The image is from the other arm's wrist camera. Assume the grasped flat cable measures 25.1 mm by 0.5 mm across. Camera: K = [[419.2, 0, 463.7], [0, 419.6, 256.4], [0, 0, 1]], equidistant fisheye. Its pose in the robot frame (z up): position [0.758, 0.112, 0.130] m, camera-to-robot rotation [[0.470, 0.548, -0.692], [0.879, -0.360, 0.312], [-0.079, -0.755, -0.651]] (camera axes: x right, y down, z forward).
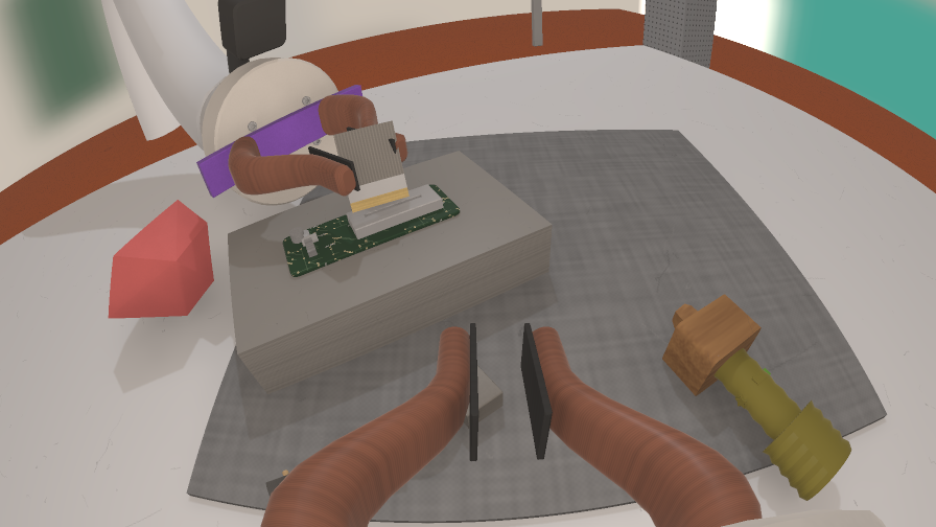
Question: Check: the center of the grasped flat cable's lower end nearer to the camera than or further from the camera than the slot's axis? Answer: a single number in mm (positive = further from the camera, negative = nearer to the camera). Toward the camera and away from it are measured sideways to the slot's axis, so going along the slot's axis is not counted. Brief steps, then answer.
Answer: Lower end at [381, 204], slot at [393, 205]
Gap along the axis ≈ 4.0 mm
Pushed straight in, it lands at [383, 212]
Its miss has a component of 4.4 px nearer to the camera
Scale that way ≈ 1.25 px/mm
Offset = 4.4 / 1.25 = 3.5 mm
Final answer: -3.5
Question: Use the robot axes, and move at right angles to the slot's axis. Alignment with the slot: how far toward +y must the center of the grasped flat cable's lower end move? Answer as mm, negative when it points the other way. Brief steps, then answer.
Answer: Move to the right ≈ 5.0 mm, along [0.22, 0.97, 0.00]
Move further from the camera ≈ 3.5 mm, along [-0.97, 0.22, 0.00]
y: 5.0 × 0.97 + 3.5 × 0.22 = 5.6 mm
Final answer: 5.6
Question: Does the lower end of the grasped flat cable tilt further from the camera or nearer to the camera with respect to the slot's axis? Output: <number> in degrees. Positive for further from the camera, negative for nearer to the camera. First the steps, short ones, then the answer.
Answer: If it were straight, the grasped flat cable would be seen about 58° from end-on
It's seen about 79° from end-on
Its rear end leans 79 - 58 = 21° further from the camera, so its lower end points nearer to the camera
Final answer: -21
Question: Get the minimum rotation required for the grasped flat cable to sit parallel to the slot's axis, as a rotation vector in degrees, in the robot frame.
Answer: [4, 21, 0]
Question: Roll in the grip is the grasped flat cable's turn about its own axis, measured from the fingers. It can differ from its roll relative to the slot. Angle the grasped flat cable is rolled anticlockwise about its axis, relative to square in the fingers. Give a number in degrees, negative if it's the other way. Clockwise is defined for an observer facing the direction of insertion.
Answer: -22
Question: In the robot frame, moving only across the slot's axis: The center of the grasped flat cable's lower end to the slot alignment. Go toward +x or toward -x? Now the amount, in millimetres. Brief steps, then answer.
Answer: Move to the right ≈ 5.0 mm, along [0.22, 0.97, 0.00]
Move further from the camera ≈ 3.5 mm, along [-0.97, 0.22, 0.00]
x: 5.0 × 0.22 + 3.5 × -0.97 = -2.3 mm
Final answer: -x, 2.3 mm
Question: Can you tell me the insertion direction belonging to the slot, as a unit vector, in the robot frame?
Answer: [0.00, 0.00, -1.00]
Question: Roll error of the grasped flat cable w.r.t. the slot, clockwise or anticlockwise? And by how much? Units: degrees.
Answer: clockwise, 1°
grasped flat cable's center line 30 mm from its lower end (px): [364, 134]
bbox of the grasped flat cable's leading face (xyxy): [353, 196, 407, 212]
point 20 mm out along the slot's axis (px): [384, 164]
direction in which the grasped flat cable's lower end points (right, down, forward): [0.19, 0.92, 0.35]
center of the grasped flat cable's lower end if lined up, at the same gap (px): [391, 197]
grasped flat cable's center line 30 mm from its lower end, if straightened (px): [366, 139]
